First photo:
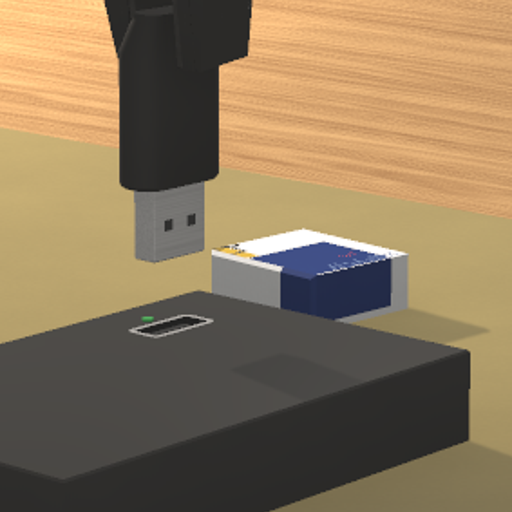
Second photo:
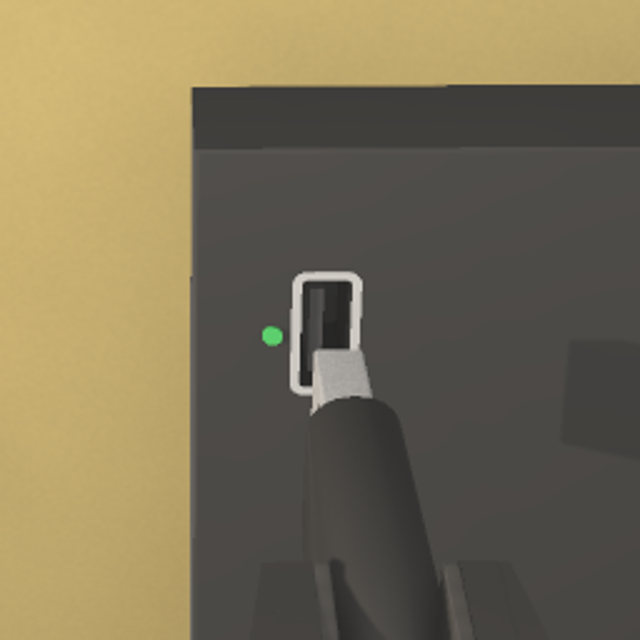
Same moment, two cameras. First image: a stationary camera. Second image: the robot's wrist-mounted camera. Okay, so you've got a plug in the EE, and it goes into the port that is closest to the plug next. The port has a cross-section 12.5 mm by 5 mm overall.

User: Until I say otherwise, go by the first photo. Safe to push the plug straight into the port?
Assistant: Yes. It's lined up and straight, so push it straight in.
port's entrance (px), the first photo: [171, 326]
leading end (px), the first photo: [169, 254]
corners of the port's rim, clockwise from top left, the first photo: [133, 330], [186, 316], [209, 321], [155, 336]
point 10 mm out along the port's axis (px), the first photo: [170, 266]
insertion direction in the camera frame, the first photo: [-0.02, 0.97, 0.25]
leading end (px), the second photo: [335, 403]
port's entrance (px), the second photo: [325, 334]
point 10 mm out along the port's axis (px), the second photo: [335, 392]
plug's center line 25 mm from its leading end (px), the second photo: [368, 586]
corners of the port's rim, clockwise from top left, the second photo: [302, 280], [352, 280], [347, 386], [298, 387]
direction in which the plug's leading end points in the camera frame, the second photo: [0.00, -0.38, 0.93]
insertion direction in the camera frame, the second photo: [0.00, -0.38, 0.92]
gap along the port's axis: 11.8 mm
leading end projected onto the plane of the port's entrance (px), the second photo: [323, 334]
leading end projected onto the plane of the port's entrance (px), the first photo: [170, 325]
